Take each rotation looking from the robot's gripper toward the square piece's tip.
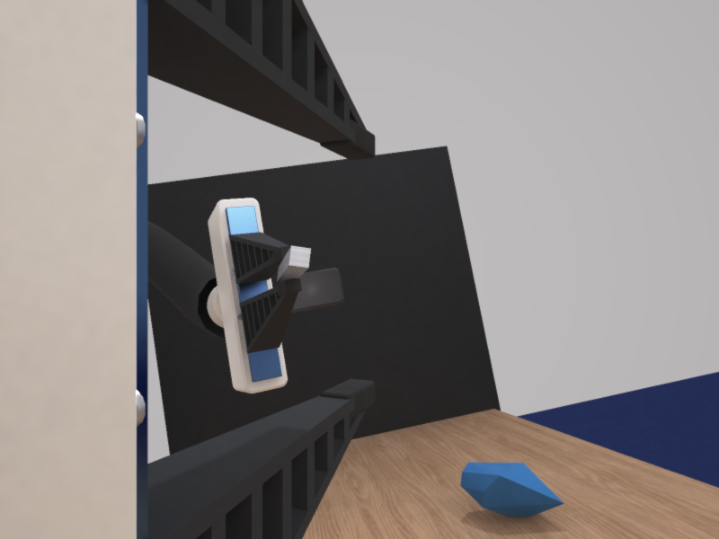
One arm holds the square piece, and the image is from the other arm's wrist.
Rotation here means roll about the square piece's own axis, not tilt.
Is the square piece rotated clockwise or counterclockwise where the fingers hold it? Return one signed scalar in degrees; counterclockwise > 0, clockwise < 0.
16
